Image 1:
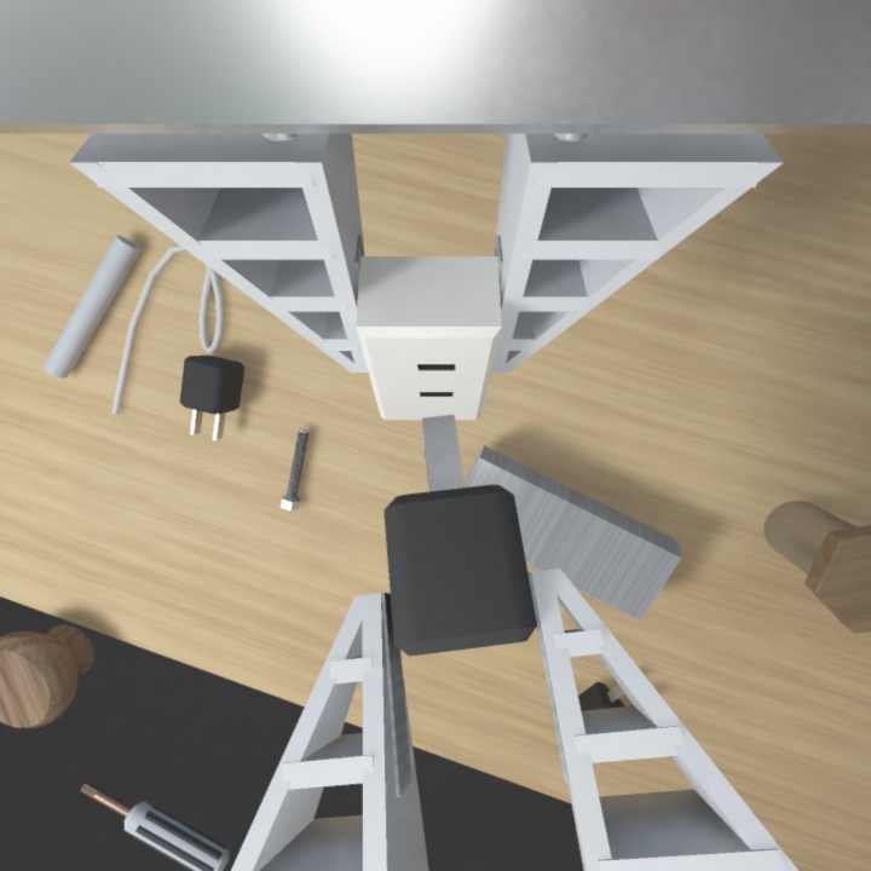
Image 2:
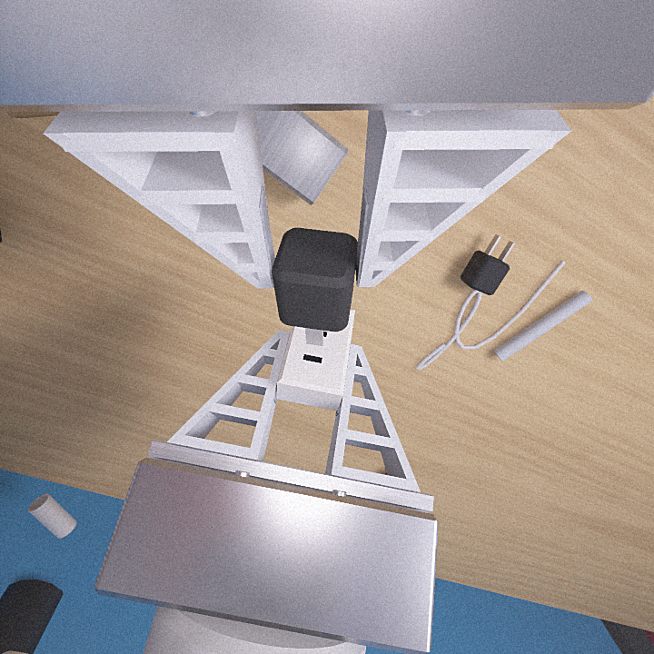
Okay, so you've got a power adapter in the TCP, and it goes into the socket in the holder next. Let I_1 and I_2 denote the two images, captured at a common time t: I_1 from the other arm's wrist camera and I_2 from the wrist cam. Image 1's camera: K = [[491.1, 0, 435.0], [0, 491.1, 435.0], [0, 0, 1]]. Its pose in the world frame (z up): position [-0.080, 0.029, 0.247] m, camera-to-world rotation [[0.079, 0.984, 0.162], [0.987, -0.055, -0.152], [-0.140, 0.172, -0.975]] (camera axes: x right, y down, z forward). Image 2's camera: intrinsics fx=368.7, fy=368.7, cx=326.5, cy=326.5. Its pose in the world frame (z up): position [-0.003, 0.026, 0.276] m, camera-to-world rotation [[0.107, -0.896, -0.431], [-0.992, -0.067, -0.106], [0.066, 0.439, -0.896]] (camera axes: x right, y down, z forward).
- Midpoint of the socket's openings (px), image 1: [436, 381]
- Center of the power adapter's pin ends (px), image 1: [437, 428]
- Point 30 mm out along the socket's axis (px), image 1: [436, 524]
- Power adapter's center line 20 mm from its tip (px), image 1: [450, 525]
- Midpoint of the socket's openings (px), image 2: [315, 345]
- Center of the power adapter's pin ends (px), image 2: [317, 330]
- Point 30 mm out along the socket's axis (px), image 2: [324, 299]
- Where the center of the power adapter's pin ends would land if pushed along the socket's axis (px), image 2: [314, 344]
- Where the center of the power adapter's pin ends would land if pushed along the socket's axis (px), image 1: [437, 382]
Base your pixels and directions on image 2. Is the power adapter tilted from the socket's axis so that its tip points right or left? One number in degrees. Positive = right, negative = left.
7
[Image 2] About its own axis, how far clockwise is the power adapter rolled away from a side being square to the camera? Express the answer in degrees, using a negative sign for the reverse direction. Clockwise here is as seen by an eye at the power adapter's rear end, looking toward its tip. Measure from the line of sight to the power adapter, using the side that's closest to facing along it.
11
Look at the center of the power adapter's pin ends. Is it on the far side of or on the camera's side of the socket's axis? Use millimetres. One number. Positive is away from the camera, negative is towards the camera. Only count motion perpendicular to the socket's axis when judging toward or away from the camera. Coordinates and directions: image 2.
0.5
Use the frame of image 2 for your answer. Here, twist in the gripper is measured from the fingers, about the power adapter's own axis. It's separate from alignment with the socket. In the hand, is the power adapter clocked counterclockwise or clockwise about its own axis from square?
Clockwise
